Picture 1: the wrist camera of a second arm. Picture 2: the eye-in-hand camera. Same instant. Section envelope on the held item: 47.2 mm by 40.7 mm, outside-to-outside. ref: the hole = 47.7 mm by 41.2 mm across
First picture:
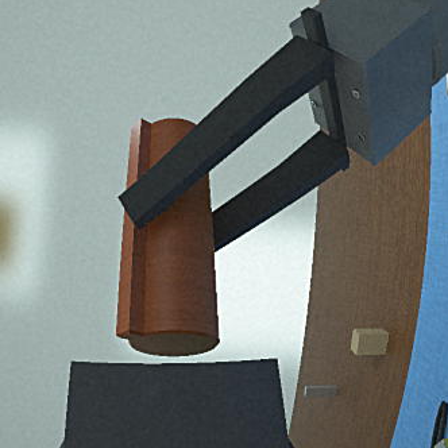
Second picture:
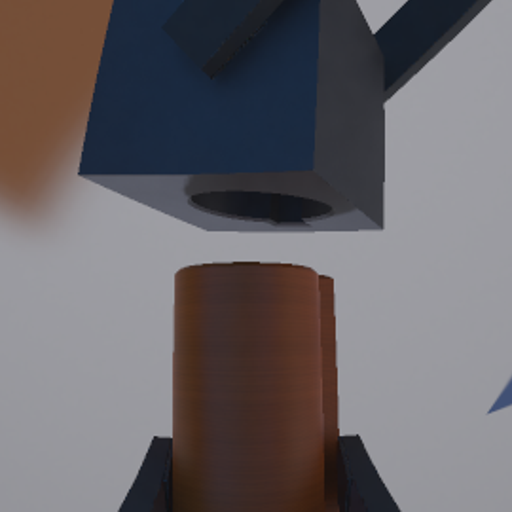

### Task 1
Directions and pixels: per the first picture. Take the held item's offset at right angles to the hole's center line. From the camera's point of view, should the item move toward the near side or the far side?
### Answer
Toward the near side.
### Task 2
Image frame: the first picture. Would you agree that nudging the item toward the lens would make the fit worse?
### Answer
No
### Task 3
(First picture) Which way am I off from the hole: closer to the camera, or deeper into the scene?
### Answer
Deeper into the scene.
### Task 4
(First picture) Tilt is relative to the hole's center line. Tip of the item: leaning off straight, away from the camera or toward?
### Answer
Away
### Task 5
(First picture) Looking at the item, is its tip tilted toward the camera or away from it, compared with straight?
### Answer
away
